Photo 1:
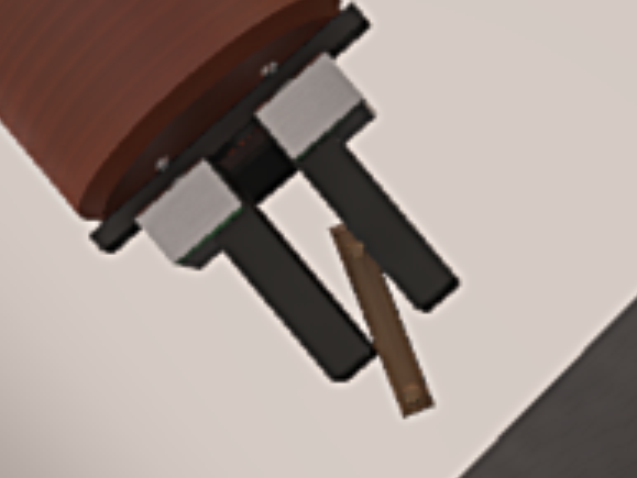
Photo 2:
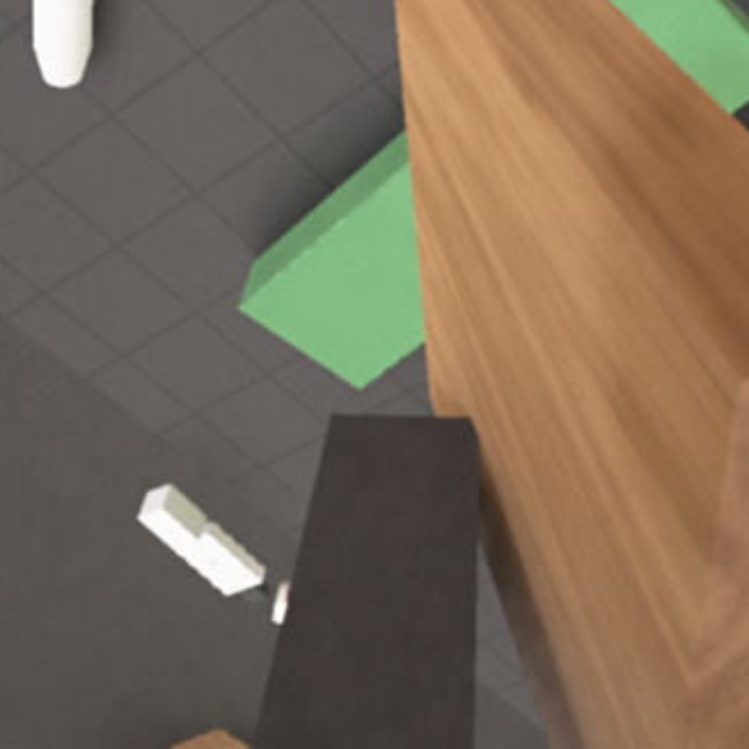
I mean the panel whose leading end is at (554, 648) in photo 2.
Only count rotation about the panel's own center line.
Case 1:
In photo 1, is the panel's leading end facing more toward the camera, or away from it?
toward

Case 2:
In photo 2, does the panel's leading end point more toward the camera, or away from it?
away

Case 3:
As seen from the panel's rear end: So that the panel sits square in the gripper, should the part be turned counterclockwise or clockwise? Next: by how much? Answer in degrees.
clockwise, 19 deg
